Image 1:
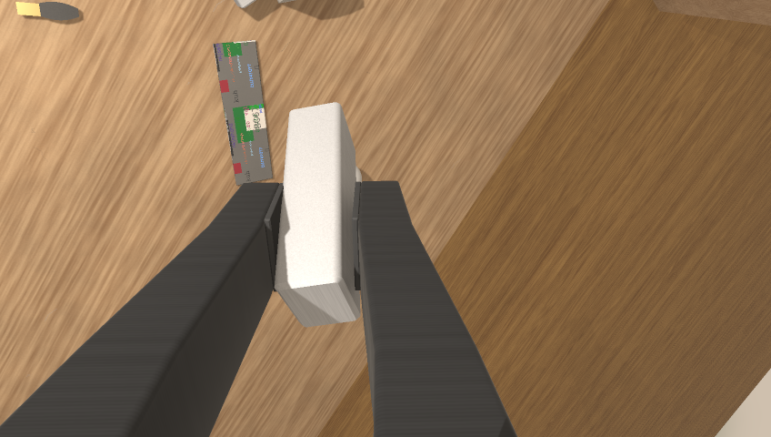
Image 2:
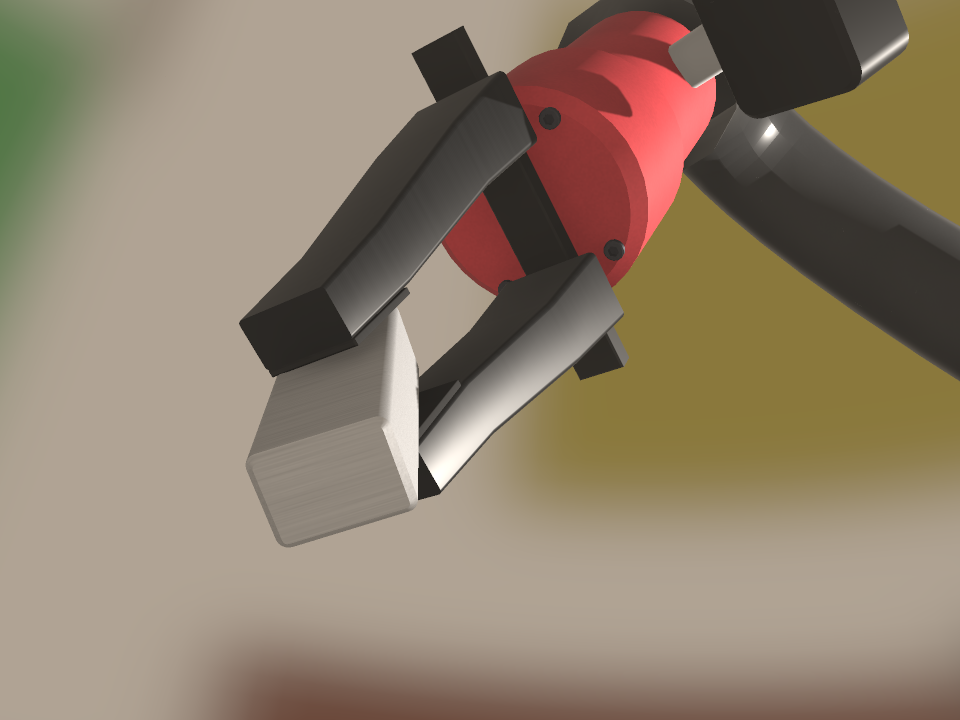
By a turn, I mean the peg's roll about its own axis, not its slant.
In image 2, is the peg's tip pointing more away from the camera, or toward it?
Toward

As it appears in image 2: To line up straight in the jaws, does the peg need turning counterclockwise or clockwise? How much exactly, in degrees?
10° counterclockwise
